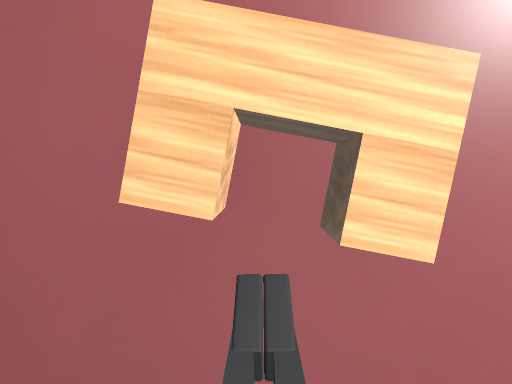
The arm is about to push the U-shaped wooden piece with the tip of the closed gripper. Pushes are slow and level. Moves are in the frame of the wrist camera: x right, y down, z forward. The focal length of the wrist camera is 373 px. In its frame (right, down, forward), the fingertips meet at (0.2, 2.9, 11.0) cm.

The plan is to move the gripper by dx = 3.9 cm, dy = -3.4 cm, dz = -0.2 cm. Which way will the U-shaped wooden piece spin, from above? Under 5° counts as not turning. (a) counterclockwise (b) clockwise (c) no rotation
a
